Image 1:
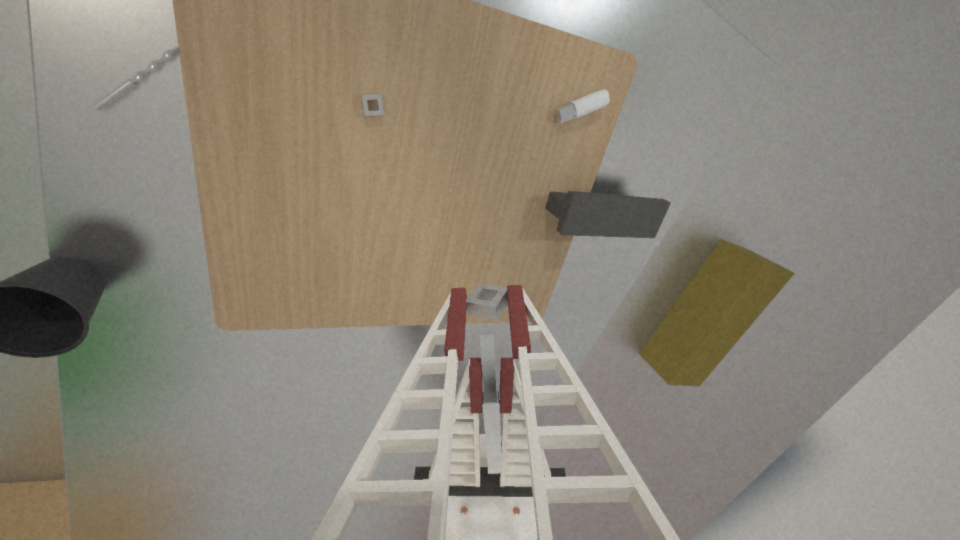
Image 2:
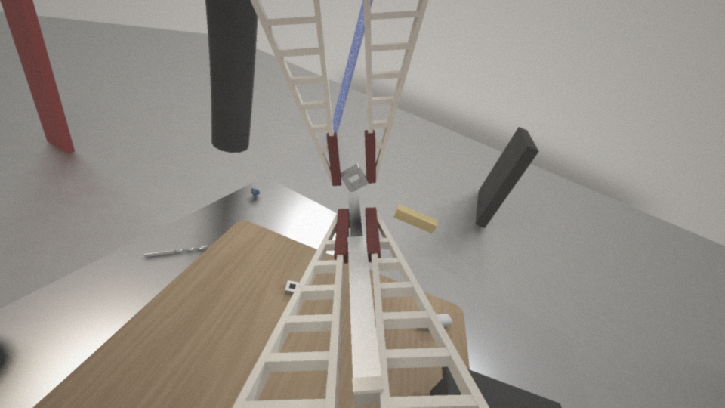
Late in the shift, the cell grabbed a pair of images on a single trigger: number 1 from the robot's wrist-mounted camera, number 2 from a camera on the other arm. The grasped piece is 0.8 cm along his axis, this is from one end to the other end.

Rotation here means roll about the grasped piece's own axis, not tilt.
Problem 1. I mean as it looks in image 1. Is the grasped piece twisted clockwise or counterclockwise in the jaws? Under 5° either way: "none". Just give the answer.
clockwise
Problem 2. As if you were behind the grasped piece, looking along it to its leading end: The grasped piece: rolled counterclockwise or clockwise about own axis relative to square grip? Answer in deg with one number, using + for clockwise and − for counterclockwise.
25
